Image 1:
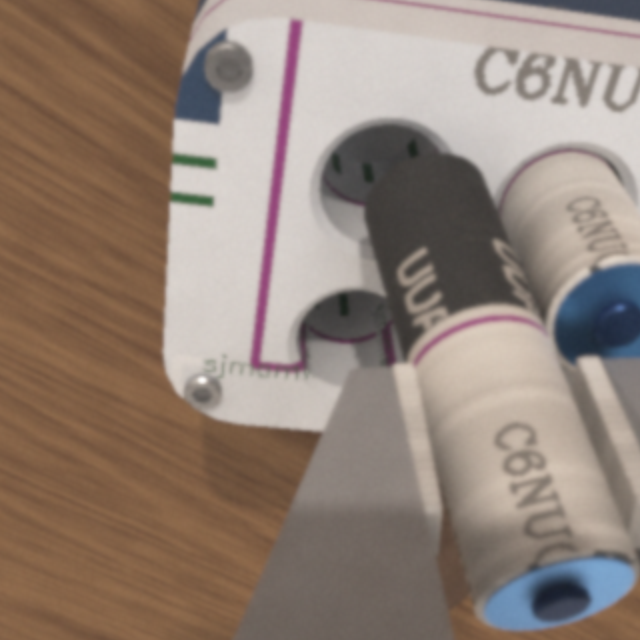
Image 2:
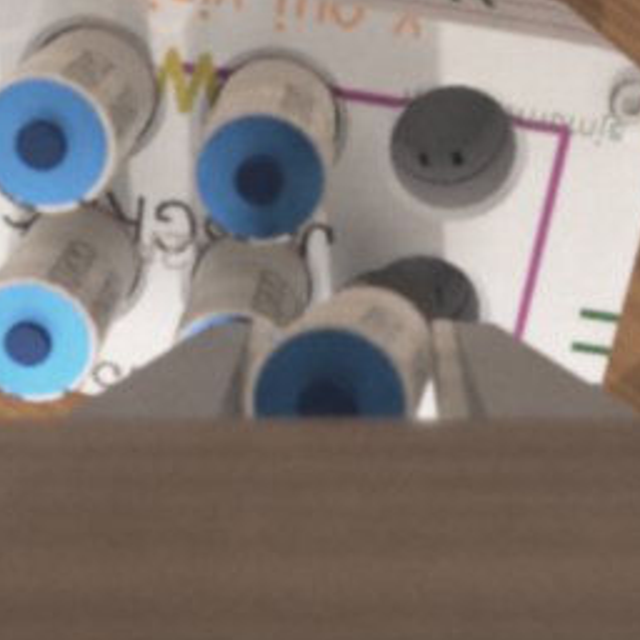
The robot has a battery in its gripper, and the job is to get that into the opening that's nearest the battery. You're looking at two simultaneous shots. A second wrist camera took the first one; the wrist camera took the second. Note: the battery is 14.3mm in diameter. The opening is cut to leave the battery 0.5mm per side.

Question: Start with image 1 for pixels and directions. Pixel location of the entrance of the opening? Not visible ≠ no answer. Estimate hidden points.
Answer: x=385, y=192

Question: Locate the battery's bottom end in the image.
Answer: x=424, y=202

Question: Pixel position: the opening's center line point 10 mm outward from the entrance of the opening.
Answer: x=393, y=232

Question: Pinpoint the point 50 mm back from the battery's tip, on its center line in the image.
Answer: x=558, y=596

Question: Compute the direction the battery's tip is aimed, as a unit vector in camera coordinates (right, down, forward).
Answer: [-0.16, -0.81, 0.57]

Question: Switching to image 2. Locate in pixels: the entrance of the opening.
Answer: x=420, y=315

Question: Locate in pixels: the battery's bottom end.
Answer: x=387, y=325

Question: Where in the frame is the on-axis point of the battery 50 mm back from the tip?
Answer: x=328, y=405

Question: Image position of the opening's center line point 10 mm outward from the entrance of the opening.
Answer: x=425, y=348

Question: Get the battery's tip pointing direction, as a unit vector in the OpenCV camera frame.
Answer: [0.13, -0.12, 0.98]

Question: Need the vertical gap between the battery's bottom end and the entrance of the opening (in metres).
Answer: 0.0030 m

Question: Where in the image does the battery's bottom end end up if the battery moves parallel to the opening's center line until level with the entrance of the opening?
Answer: x=387, y=316

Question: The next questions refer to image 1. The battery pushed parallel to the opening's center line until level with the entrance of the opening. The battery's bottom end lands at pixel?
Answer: x=421, y=190

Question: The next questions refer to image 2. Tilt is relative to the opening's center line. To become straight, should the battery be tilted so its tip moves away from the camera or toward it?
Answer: It should be tilted so its tip moves toward the camera.

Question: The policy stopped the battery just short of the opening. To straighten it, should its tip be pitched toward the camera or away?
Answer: Its tip should be pitched toward the camera.

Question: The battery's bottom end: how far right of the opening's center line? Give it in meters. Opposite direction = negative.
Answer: -0.0042

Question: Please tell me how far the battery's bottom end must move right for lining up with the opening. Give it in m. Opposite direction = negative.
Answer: +0.0042

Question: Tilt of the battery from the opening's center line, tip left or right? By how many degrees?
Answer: right, 5°

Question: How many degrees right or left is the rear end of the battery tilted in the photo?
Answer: 5° left.

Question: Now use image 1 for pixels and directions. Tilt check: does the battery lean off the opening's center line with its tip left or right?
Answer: left
